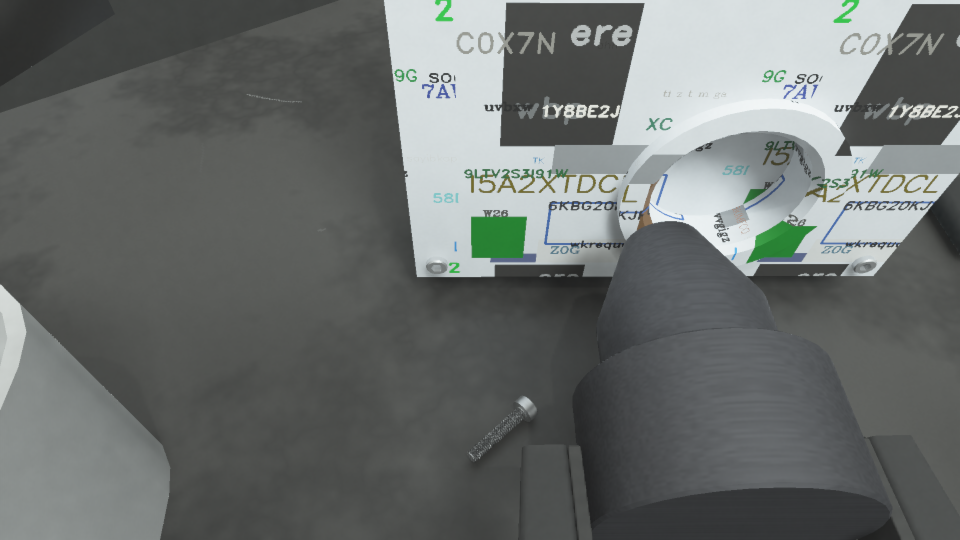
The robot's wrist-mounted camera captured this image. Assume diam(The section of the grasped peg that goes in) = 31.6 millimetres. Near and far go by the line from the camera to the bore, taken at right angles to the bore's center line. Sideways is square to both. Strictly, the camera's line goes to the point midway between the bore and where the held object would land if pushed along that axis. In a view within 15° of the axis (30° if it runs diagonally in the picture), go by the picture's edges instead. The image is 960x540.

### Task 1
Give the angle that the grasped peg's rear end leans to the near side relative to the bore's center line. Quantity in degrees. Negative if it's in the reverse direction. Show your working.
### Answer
Tip at (661, 246)
50 mm back along its center line: (719, 486)
If it were straight, that would be at (725, 484)
The difference has a component of 1.5 px to the far side
At about 2.23 px/mm, that's 1.5 / 2.23 = 0.7 mm
Its rear end leans asin(0.7 / 50) = 1° that way, so its tip points to the near side
=> -1
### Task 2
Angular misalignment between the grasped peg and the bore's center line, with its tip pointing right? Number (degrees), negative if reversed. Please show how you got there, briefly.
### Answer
Tip at (661, 246)
50 mm back along its center line: (719, 486)
If it were straight, that would be at (725, 484)
The difference has a component of 6.9 px left
At about 6.6 px/mm, that's 6.9 / 6.6 = 1.0 mm
Its rear end leans asin(1.0 / 50) = 1° that way, so its tip points right
=> 1
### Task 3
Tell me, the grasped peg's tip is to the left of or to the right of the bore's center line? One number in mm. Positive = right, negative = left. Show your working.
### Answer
Tip at (661, 246), bore at (730, 201)
Gap along the axis ≈ 10.5 mm
Pushed straight in, it lands at (651, 211)
Its miss has a component of 78.3 px left
Scale that way ≈ 4.84 px/mm
Offset = 78.3 / 4.84 = 16.2 mm
=> -16.2
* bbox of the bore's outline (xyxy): [651, 139, 815, 251]
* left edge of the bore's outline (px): (653, 226)
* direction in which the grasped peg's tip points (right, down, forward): [0.00, -0.79, 0.62]
